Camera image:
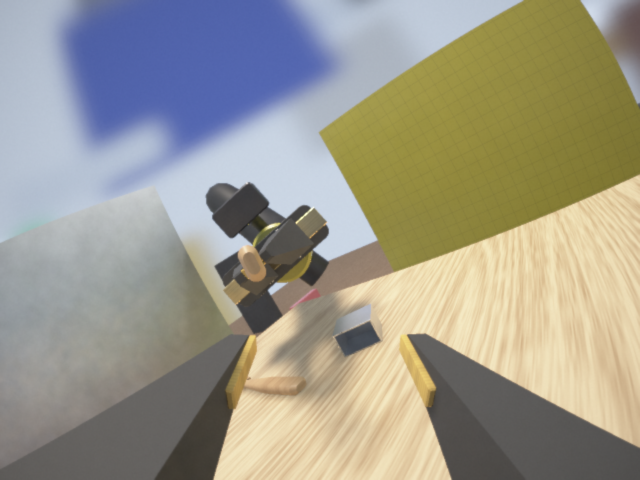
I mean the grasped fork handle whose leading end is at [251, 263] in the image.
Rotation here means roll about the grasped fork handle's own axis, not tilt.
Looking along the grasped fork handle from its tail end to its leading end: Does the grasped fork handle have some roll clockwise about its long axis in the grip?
No
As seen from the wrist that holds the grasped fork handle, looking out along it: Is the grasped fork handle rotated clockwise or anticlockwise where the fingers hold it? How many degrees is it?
16 deg anticlockwise
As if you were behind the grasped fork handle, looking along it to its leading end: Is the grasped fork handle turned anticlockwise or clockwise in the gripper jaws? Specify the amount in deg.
16 deg anticlockwise
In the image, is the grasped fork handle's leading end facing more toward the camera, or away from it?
Toward
